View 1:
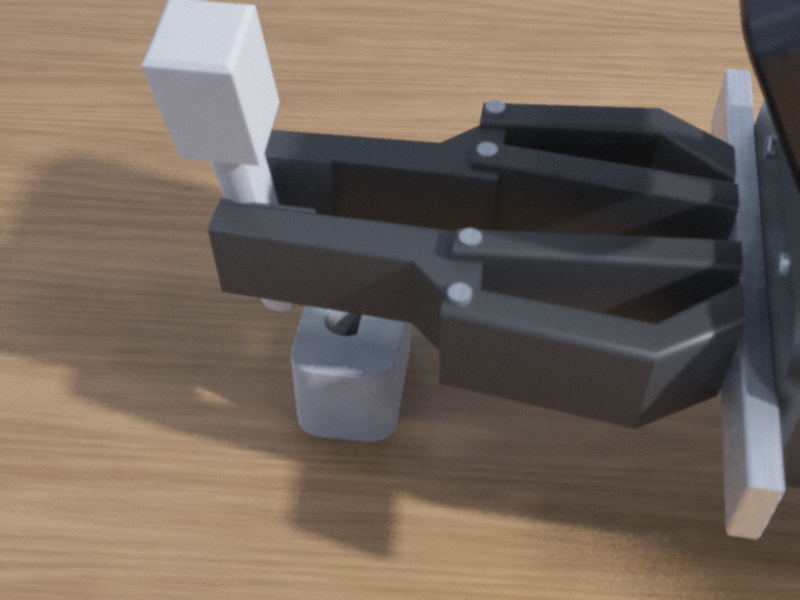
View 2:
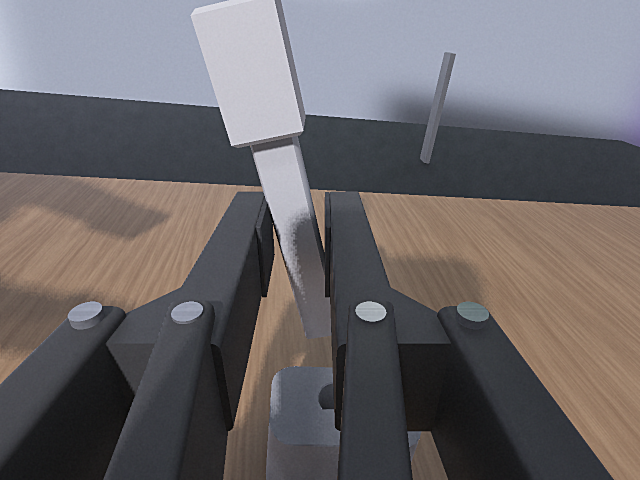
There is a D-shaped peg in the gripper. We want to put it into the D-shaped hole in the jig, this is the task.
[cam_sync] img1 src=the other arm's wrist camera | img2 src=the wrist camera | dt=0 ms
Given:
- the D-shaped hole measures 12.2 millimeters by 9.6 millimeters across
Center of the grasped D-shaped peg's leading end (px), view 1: [283, 290]
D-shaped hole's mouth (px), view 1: [347, 319]
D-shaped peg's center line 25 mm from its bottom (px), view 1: [265, 236]
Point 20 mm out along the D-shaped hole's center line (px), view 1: [344, 262]
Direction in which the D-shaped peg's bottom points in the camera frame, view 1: [0.06, 0.50, 0.86]
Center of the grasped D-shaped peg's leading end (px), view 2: [322, 329]
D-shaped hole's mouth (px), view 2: [338, 398]
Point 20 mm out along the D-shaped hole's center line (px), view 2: [347, 349]
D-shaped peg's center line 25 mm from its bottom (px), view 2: [305, 263]
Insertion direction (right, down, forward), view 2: [-0.10, 0.87, 0.48]
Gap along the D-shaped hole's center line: 13.2 mm
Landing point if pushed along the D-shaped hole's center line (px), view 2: [318, 359]
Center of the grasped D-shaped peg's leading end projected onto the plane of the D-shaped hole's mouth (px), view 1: [287, 327]
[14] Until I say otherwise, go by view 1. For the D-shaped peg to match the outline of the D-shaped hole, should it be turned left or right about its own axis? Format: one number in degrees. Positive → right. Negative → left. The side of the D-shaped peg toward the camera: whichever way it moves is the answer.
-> 2.7
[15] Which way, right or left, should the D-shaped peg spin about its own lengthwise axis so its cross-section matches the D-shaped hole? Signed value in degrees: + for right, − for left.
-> 2.7
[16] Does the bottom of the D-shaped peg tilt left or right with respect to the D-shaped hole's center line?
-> Right
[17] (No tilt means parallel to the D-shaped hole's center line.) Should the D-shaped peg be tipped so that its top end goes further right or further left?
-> right
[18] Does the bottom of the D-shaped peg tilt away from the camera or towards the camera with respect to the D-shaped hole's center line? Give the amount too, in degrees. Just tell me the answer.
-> 16.5° away
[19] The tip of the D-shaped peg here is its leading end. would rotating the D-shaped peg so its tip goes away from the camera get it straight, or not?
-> no
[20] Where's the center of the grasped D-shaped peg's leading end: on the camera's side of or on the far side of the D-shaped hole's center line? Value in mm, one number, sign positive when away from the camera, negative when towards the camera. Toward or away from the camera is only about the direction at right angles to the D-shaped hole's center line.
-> -1.3
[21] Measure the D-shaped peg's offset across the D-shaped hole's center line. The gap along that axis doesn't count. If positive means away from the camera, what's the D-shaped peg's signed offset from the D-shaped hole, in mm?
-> -1.3 mm
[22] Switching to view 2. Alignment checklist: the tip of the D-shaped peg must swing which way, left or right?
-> left
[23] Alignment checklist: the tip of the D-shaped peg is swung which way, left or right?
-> right
